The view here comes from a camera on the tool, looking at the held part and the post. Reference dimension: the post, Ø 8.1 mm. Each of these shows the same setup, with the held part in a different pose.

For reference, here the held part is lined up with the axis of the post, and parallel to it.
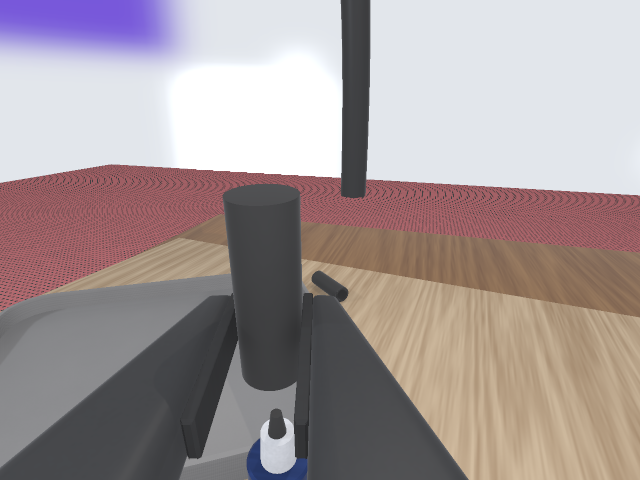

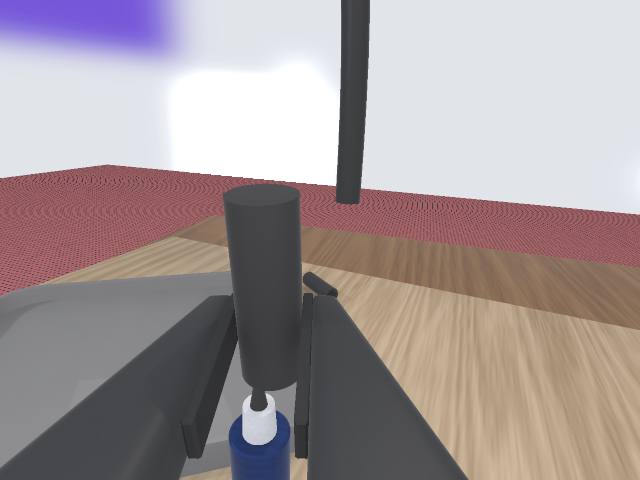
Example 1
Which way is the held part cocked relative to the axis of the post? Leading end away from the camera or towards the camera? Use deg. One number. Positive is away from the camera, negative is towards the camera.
1

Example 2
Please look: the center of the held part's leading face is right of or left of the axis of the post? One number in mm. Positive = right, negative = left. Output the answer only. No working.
3

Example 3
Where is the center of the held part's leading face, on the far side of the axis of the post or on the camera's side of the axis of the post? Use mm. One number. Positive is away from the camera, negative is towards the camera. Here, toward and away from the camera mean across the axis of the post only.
-7

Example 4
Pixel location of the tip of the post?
[258, 386]

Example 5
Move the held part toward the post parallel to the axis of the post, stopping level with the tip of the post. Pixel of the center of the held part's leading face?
[273, 408]

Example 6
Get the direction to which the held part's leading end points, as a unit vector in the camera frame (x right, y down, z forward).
[0.00, 0.92, 0.40]

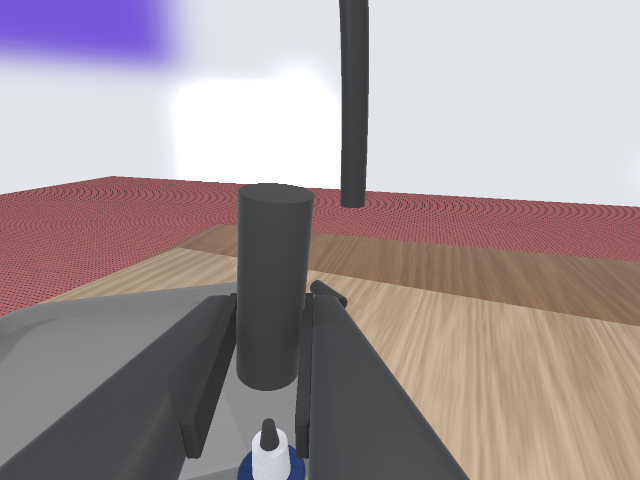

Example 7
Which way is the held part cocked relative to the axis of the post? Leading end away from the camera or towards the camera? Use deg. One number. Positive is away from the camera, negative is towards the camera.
1

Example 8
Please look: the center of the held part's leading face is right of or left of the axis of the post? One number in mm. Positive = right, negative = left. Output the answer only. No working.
1

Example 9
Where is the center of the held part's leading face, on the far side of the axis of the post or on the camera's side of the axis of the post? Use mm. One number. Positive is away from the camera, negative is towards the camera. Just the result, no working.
3

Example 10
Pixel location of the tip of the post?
[268, 423]

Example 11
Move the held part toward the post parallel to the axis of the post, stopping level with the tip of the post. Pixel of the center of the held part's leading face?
[270, 411]

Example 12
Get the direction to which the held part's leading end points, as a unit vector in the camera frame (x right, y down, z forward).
[-0.09, 0.92, 0.37]

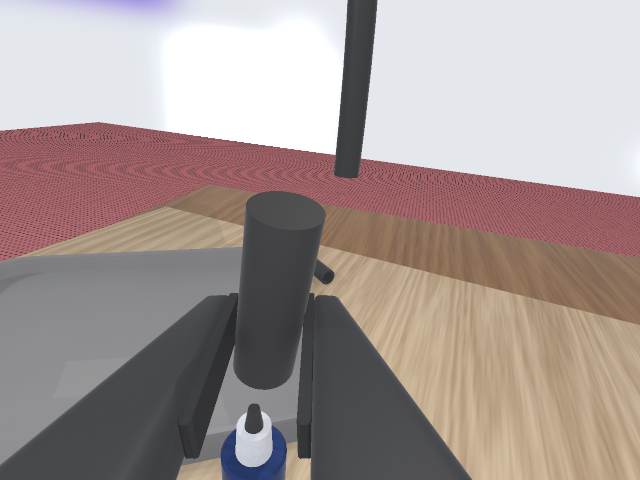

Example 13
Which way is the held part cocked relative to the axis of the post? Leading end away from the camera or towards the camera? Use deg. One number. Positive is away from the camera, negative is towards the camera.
5

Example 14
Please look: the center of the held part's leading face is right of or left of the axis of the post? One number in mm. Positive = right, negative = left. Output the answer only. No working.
2

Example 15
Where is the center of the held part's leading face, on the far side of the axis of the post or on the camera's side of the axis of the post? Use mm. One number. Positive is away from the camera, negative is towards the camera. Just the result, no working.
3

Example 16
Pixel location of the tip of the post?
[254, 408]

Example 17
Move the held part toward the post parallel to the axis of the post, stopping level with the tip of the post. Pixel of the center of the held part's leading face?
[263, 395]

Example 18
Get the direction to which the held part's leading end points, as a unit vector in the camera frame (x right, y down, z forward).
[-0.18, 0.83, 0.52]

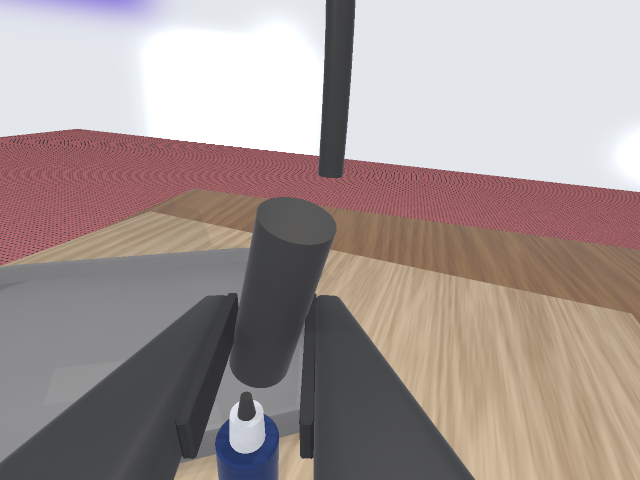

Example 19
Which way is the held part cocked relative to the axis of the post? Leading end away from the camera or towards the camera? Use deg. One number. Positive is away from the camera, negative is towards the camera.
11

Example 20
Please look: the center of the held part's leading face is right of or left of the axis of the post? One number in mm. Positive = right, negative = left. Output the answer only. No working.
3

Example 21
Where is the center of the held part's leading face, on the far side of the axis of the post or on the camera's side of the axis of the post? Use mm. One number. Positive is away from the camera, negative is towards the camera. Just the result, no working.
0

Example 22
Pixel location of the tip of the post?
[246, 396]

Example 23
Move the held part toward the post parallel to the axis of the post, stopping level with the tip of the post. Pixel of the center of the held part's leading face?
[260, 394]

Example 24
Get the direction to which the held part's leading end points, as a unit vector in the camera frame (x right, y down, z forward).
[-0.25, 0.78, 0.57]
